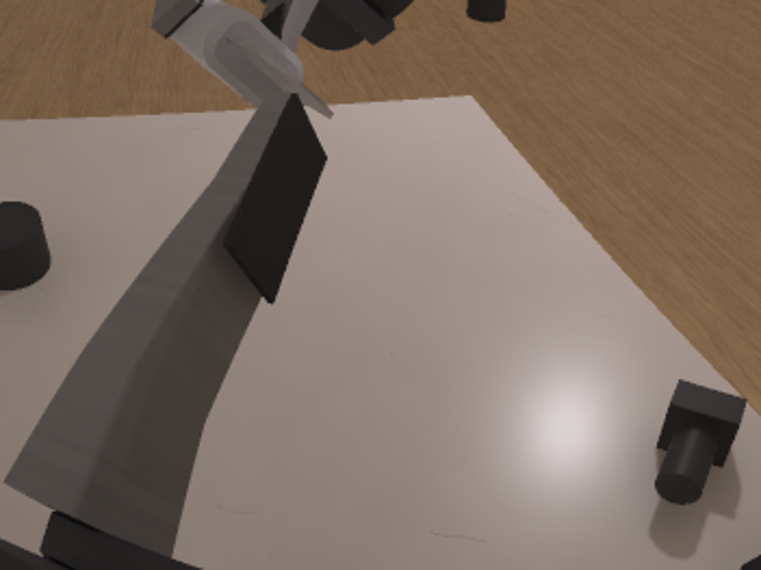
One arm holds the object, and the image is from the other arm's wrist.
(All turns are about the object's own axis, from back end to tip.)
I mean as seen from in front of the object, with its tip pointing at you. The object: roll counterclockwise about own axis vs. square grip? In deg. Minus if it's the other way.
-4.1
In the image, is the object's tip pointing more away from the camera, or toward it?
toward
